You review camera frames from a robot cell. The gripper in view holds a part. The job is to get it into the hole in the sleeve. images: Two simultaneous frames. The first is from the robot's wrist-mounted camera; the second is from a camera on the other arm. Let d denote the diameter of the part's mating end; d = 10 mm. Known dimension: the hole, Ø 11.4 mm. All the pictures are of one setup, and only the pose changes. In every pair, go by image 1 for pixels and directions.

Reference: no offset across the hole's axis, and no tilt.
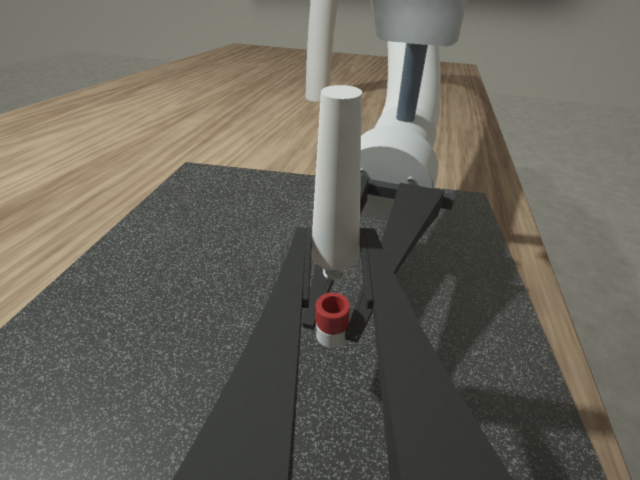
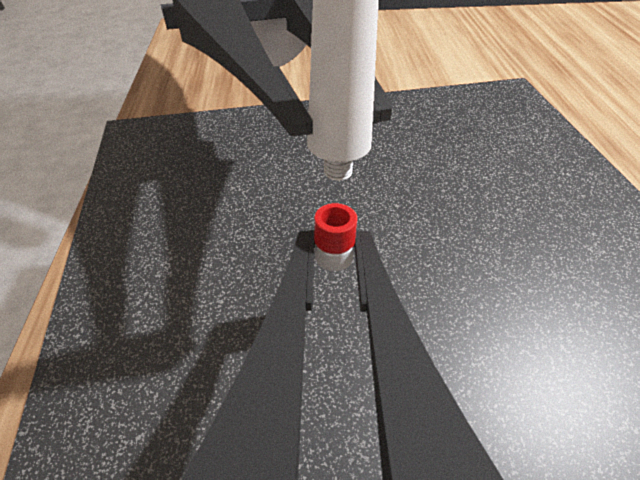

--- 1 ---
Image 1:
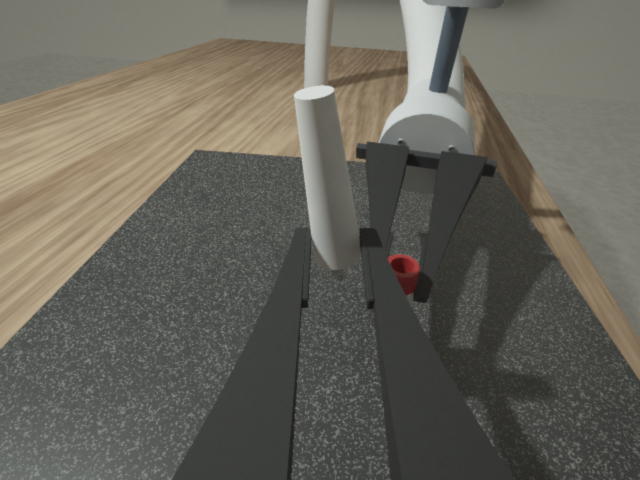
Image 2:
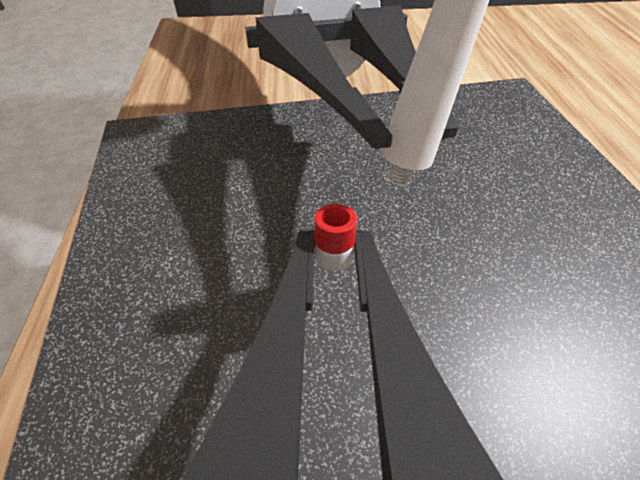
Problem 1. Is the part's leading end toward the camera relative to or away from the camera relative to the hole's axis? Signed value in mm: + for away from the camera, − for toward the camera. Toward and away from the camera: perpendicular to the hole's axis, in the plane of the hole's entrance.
-16.0

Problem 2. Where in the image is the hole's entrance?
[402, 265]

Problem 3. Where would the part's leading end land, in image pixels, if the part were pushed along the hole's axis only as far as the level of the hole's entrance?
[340, 280]

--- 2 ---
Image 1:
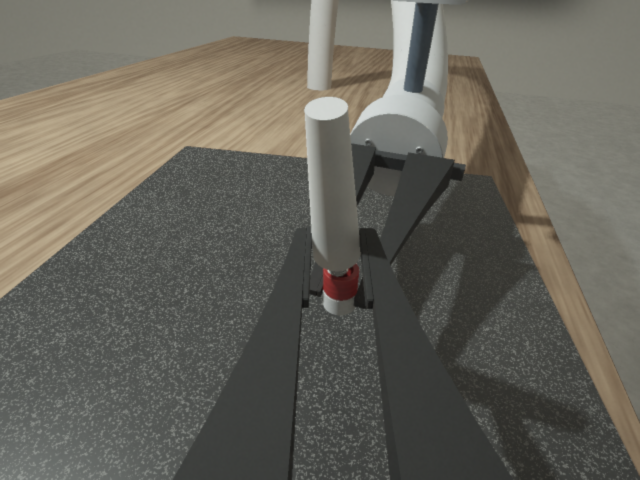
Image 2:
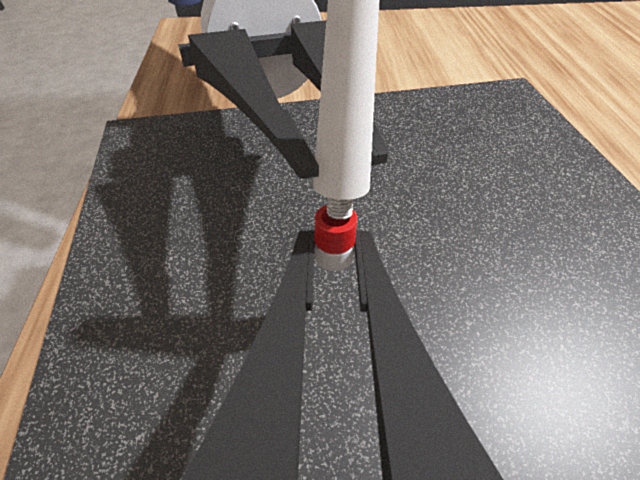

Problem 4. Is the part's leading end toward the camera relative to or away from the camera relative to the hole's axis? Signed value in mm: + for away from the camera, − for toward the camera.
-0.8

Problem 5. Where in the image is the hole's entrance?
[341, 268]

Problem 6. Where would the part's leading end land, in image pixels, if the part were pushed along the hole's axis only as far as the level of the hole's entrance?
[337, 269]
